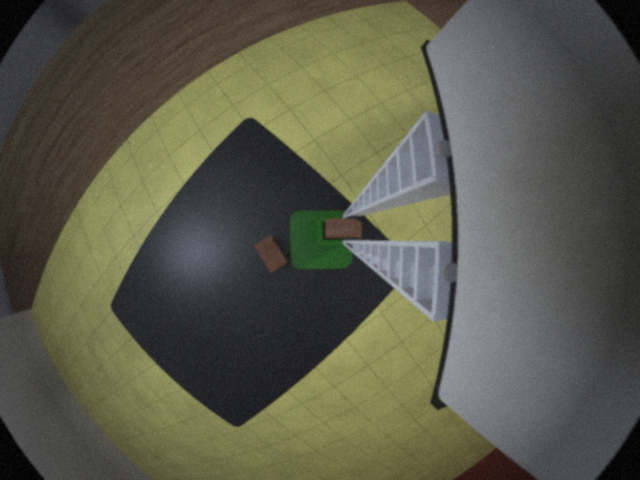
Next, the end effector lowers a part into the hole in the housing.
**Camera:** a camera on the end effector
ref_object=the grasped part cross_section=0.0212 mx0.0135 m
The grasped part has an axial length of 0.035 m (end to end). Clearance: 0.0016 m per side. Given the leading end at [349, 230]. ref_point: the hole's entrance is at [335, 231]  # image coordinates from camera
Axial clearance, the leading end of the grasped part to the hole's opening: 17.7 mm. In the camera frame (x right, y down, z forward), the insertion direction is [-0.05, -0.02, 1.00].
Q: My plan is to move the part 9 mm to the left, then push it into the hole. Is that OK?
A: Not yet. Tilt the part's tail end 22 degrees to the right, pivoting on its leading end. Then make that move, and slide it straight in.
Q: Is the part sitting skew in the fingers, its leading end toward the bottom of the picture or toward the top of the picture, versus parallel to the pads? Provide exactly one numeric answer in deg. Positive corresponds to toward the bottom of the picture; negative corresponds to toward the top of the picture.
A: 0
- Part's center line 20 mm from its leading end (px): [344, 229]
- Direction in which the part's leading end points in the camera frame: [0.32, 0.00, 0.95]
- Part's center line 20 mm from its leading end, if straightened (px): [353, 229]
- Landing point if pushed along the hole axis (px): [345, 230]
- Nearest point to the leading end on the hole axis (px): [338, 230]
